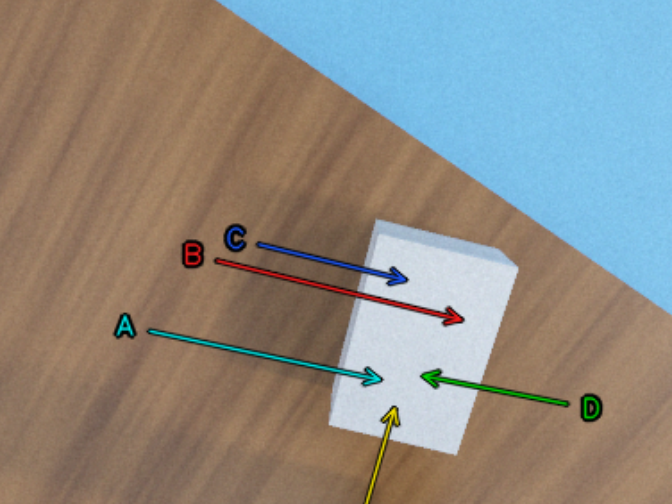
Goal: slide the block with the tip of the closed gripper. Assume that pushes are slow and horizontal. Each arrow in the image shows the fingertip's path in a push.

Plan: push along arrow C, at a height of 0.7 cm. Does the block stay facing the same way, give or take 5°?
No
